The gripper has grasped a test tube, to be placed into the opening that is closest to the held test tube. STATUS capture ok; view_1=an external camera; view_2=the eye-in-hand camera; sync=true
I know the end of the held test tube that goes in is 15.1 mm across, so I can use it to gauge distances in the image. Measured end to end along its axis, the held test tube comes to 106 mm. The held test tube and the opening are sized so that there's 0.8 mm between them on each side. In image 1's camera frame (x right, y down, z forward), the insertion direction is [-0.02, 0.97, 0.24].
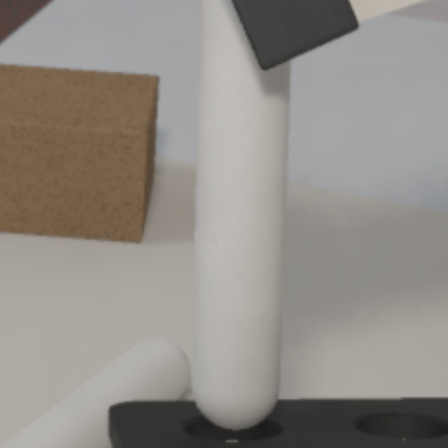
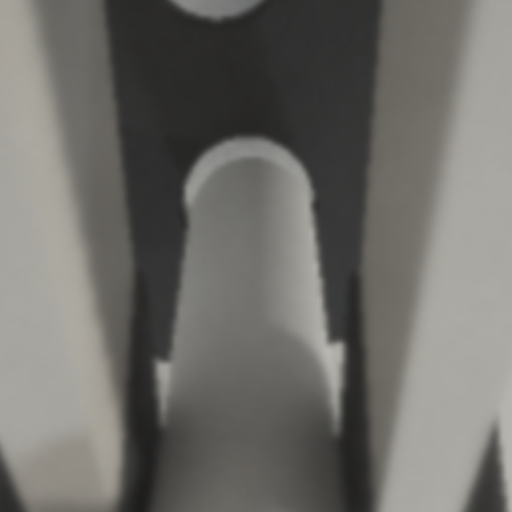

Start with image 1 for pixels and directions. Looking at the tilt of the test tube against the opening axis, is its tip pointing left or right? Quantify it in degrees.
0°
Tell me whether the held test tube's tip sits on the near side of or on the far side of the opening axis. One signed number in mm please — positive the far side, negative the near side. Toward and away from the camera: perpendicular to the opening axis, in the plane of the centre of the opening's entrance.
-0.3
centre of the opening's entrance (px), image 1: [231, 427]
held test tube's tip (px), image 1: [234, 426]
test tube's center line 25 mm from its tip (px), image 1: [238, 284]
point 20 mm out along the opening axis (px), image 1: [235, 313]
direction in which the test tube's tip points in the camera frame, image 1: [-0.01, 0.97, 0.24]
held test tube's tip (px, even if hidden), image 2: [251, 203]
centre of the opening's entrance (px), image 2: [248, 206]
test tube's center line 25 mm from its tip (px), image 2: [250, 273]
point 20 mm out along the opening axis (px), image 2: [247, 261]
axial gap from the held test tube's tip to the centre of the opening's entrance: 0.2 mm
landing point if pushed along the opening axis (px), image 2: [251, 202]
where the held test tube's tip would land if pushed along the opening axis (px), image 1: [234, 427]
